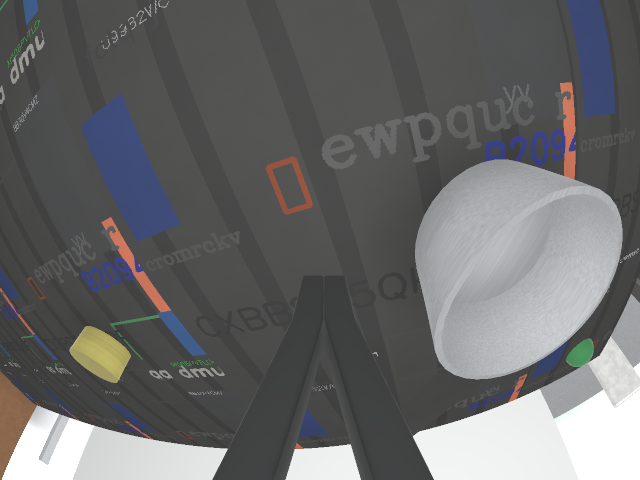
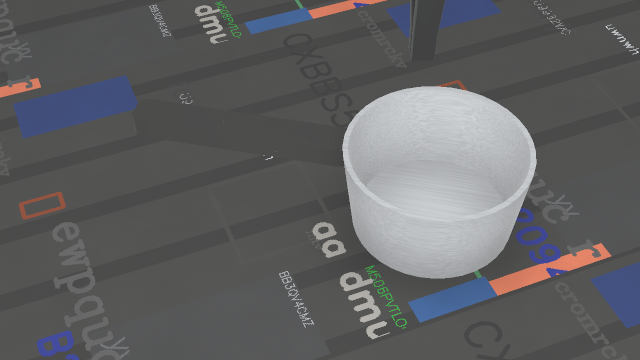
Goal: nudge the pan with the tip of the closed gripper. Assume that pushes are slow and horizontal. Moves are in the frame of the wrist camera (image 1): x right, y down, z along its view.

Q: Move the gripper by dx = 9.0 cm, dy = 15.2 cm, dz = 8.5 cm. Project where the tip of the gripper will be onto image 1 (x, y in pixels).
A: (423, 435)

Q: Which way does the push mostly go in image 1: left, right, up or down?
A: down

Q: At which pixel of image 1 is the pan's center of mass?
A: (500, 276)

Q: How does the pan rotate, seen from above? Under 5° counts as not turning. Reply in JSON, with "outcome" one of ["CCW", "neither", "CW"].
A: {"outcome": "CCW"}

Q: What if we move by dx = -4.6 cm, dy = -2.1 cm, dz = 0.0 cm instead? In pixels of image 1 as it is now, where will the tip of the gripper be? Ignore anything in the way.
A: (212, 240)

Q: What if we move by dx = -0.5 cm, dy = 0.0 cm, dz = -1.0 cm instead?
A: (311, 296)

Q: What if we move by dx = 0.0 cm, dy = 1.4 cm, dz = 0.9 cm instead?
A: (323, 318)

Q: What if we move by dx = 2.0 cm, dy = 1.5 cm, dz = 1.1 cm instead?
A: (368, 319)
